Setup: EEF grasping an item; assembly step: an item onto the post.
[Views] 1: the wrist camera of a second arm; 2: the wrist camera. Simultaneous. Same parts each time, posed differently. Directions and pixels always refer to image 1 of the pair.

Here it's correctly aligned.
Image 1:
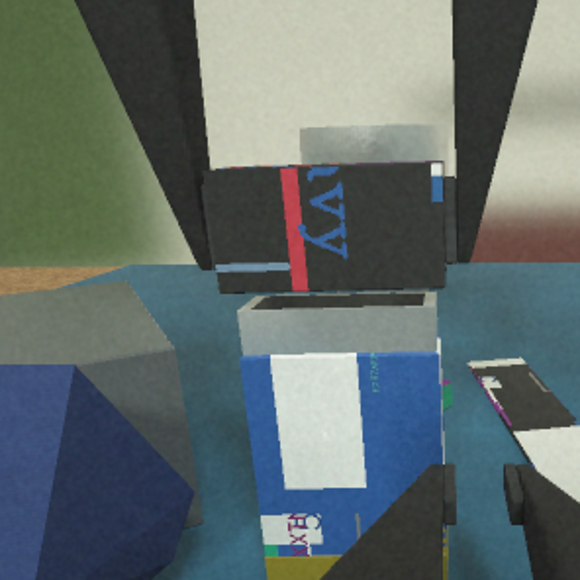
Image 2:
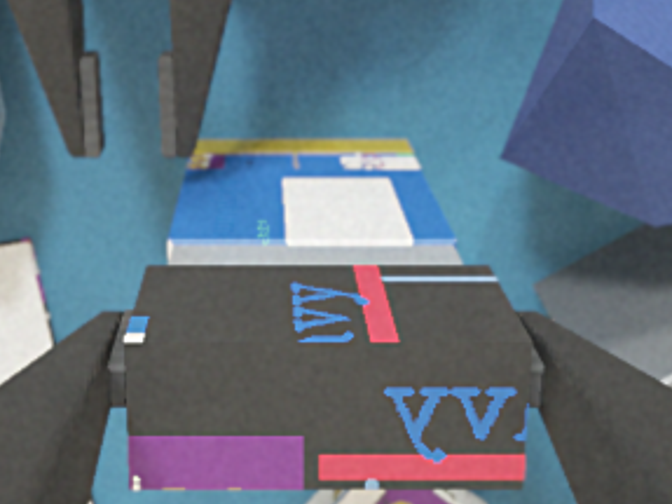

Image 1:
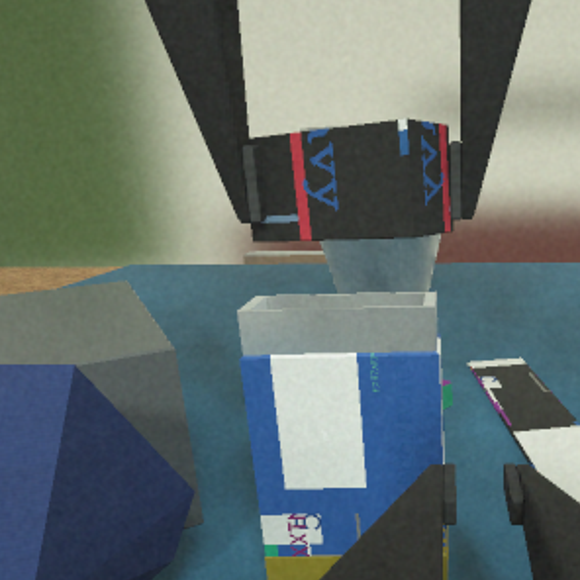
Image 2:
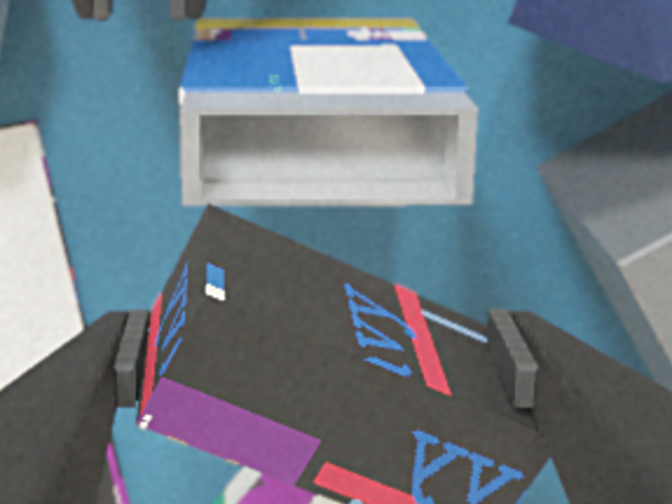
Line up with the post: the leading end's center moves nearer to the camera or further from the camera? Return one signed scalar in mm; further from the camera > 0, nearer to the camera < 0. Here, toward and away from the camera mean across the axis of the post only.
-19
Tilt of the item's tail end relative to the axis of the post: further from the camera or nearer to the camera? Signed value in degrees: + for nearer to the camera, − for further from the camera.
-5.0
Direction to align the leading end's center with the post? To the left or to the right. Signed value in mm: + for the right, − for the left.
-3
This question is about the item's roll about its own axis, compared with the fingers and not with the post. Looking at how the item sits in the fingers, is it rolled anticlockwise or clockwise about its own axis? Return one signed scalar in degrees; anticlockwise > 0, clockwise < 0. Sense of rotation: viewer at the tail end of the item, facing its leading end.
-26.6
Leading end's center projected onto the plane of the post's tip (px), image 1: [354, 281]

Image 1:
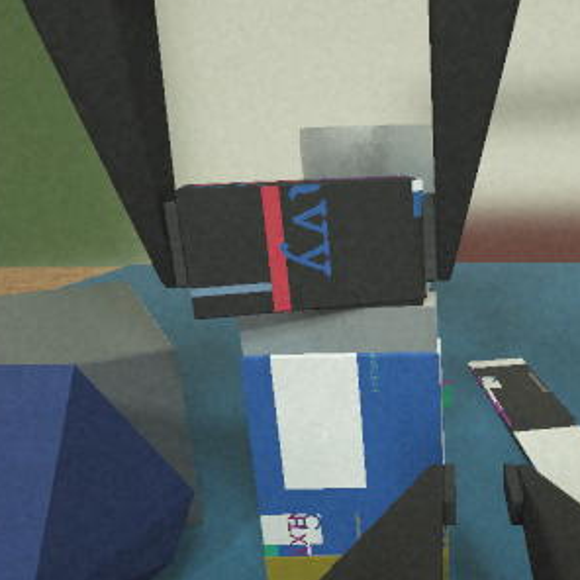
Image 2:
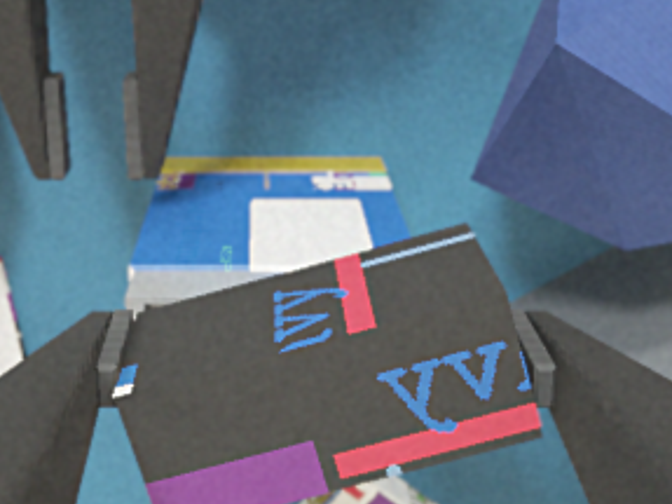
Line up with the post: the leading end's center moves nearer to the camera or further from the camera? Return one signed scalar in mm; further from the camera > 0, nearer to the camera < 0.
2
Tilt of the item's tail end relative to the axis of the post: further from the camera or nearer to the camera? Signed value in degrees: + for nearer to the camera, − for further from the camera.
0.0
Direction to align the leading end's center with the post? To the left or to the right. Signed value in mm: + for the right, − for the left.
6
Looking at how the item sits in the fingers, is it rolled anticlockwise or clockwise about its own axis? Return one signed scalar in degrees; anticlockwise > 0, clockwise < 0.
16.3
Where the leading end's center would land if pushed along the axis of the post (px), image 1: [312, 304]
